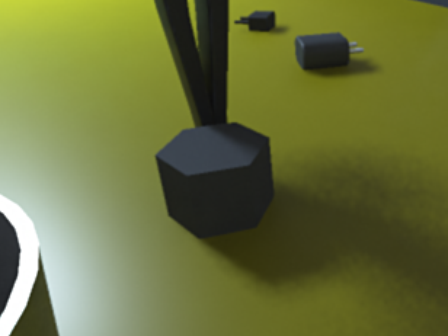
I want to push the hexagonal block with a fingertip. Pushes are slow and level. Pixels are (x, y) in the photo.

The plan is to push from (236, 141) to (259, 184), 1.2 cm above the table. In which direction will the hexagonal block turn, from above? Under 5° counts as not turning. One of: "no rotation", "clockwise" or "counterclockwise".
clockwise

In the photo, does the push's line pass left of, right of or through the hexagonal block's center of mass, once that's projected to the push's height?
Right of it
